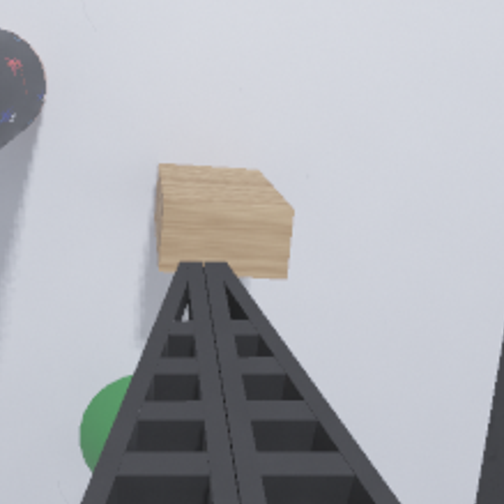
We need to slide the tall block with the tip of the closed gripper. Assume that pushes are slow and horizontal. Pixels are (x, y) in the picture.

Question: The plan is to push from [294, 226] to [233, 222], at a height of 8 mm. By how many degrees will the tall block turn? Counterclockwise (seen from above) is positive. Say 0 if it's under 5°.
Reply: -21

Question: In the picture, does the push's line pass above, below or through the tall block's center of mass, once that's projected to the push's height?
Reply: Below it
